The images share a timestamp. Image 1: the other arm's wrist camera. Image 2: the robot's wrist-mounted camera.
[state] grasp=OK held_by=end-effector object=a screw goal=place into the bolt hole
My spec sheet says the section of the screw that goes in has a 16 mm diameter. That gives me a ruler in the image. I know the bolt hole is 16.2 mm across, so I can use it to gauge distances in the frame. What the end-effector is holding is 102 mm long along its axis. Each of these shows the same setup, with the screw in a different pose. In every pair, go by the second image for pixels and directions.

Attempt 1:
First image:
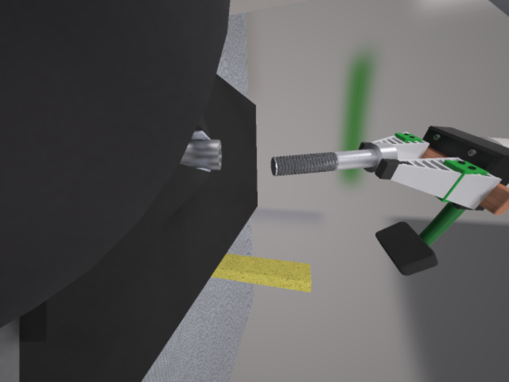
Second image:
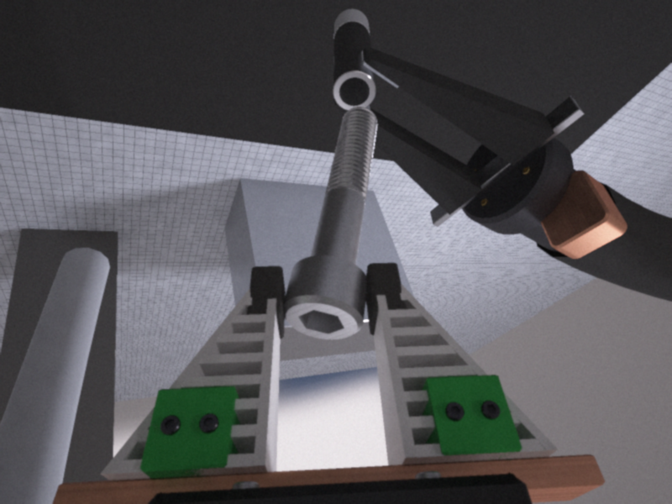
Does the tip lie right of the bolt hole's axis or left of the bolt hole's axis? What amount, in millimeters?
2.1 mm right
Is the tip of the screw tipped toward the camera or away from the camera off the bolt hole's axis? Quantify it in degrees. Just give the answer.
1.0° toward
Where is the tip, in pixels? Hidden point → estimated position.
(360, 121)
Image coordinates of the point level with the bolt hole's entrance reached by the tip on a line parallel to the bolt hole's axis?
(357, 76)
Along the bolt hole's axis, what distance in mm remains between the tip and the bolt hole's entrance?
41.2 mm

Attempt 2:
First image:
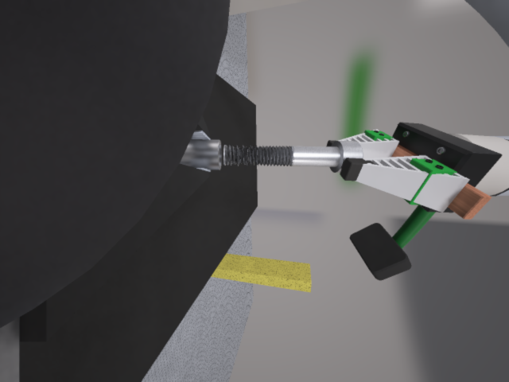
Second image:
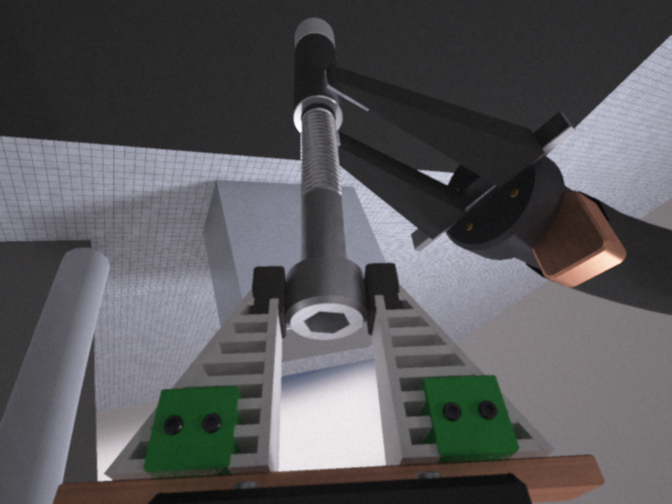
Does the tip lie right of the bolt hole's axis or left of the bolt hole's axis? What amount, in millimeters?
0.0 mm
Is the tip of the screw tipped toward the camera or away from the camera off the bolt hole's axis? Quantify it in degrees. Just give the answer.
0.0°
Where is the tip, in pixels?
(318, 122)
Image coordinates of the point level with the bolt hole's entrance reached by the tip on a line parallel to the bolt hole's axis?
(318, 118)
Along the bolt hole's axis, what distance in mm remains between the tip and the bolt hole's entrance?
3.1 mm

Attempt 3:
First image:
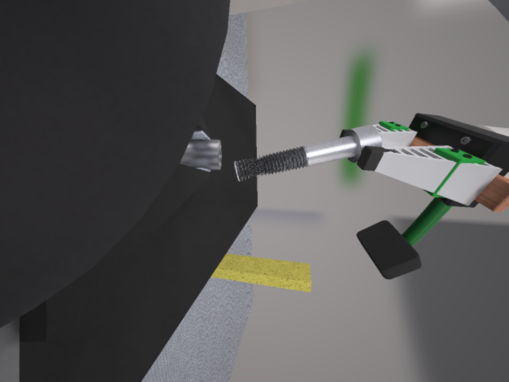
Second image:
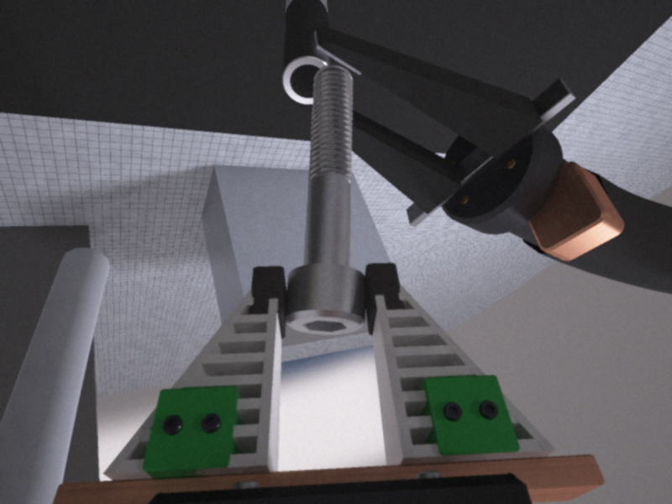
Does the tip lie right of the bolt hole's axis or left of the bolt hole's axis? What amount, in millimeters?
10.7 mm right
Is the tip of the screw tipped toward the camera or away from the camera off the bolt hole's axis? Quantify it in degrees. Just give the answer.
12.6° toward
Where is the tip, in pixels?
(333, 79)
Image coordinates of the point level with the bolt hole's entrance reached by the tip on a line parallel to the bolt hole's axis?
(332, 63)
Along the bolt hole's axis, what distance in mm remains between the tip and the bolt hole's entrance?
12.5 mm

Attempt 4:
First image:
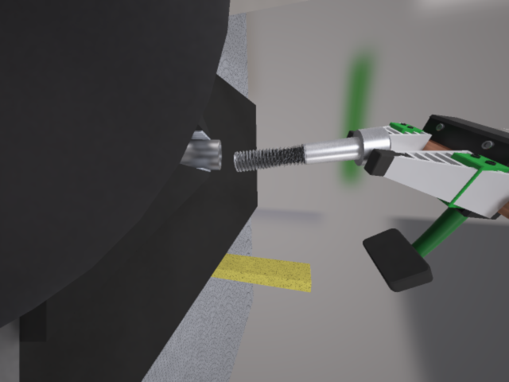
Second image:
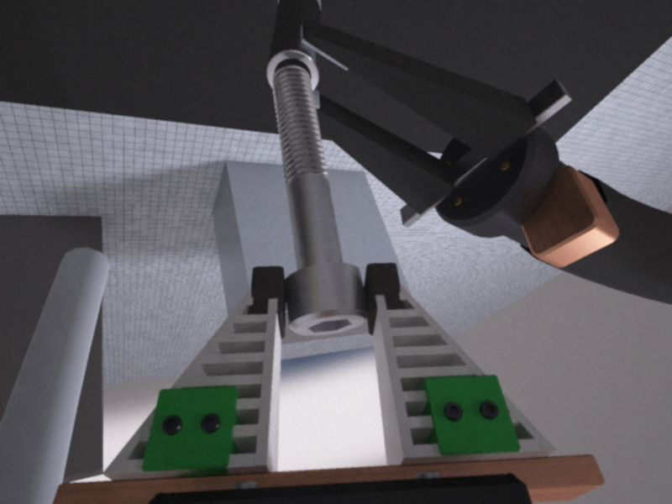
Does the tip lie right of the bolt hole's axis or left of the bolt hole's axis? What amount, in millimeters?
0.5 mm left
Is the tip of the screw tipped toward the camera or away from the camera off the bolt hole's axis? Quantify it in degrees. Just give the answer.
11.4° toward
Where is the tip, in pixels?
(291, 79)
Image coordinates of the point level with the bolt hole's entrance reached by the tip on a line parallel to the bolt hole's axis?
(292, 63)
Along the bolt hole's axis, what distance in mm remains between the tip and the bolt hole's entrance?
12.4 mm
